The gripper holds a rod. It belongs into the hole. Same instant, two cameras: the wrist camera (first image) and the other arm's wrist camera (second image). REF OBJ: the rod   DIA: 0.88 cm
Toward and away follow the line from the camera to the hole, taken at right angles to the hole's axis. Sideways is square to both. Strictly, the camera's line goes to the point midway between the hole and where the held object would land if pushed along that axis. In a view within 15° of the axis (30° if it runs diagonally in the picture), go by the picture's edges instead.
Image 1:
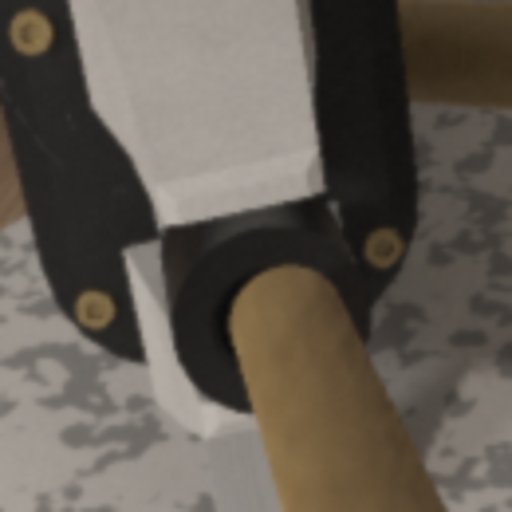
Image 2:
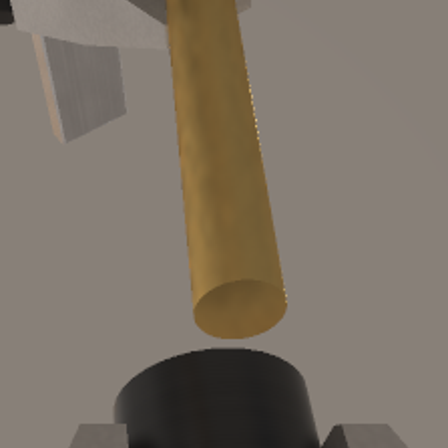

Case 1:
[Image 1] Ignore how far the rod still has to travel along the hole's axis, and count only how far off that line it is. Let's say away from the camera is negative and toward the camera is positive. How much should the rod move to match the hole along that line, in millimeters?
-4.1 mm

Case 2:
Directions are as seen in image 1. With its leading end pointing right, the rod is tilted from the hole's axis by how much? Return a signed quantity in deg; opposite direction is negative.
-1

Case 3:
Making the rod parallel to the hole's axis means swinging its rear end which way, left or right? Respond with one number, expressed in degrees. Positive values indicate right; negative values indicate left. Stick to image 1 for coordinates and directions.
-1

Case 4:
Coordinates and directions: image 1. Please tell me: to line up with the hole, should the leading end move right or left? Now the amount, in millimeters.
Left, 1.3 mm

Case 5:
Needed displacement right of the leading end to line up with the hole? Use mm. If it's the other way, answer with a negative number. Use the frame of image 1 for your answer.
-1.3

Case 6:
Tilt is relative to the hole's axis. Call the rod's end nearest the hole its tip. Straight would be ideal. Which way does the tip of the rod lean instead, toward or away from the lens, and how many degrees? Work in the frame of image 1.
Away from the lens, 2°

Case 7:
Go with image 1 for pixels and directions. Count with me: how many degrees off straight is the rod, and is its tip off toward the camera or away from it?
2 degrees, away from the camera.

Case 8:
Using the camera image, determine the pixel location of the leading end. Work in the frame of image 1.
[286, 321]

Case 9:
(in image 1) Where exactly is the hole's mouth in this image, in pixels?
[271, 324]

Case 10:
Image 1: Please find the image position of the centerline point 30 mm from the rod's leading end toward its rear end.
[347, 476]

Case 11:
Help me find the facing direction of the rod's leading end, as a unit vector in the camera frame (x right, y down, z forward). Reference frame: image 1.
[-0.01, -0.47, 0.88]

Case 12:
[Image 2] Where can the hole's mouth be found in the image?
[208, 407]

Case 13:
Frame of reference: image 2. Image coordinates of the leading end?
[239, 311]

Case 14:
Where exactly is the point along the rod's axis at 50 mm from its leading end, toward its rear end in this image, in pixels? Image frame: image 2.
[201, 13]

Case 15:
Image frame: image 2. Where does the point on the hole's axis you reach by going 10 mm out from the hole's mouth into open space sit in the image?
[195, 321]

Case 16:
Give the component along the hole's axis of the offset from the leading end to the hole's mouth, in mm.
10.7 mm

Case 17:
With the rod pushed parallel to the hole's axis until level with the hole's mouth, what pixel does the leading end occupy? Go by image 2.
[257, 402]

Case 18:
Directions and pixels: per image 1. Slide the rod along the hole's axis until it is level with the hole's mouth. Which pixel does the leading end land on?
[271, 275]

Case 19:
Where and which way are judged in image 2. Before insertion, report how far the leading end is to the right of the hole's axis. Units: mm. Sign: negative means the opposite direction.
+4.2

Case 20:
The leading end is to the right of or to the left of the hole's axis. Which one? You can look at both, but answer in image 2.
Right
